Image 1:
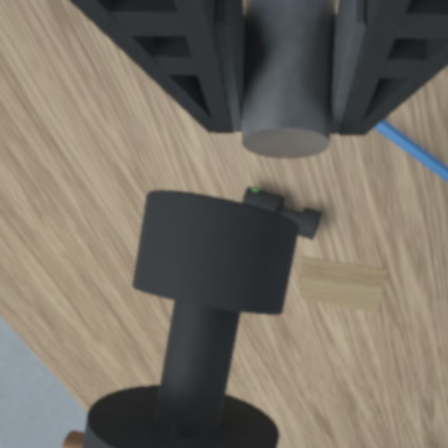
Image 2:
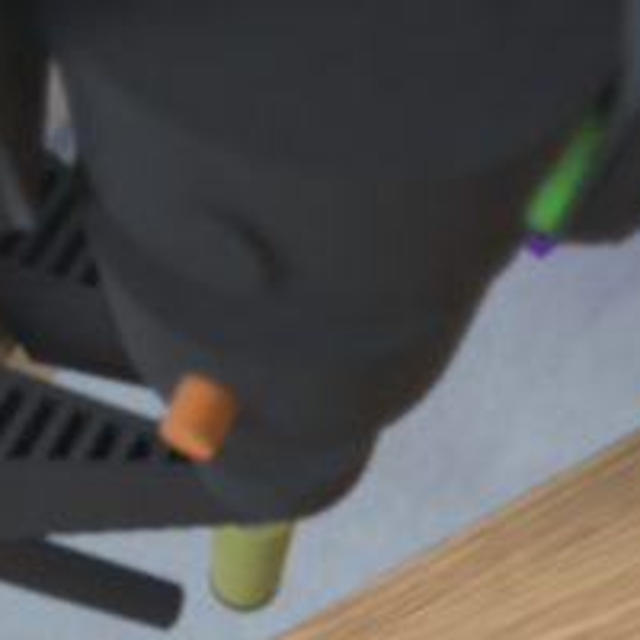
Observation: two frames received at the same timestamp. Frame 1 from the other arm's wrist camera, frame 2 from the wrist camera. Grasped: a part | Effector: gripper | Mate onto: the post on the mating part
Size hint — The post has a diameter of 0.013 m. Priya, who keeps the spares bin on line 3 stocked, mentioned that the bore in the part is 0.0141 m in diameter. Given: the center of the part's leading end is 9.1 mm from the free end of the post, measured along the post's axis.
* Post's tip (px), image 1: [285, 145]
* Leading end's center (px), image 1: [225, 211]
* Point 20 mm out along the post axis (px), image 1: [280, 279]
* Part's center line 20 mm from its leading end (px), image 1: [204, 329]
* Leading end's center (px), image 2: [281, 433]
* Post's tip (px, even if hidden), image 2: [271, 400]
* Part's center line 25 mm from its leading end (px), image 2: [287, 341]
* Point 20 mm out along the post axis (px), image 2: [285, 312]
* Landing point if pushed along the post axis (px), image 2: [275, 465]
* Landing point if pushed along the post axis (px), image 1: [226, 154]
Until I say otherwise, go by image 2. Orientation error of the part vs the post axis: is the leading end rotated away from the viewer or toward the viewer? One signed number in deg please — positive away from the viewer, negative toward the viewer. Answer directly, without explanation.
8.8
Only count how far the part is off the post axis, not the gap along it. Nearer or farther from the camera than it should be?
nearer
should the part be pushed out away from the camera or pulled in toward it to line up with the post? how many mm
pushed out away from the camera, 10 mm
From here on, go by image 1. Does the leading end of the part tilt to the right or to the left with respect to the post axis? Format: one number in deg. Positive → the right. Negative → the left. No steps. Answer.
9.1
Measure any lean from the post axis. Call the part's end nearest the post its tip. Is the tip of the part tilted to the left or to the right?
The tip is tilted to the right.
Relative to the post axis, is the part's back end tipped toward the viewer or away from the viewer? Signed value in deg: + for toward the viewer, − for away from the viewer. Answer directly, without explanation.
-0.7
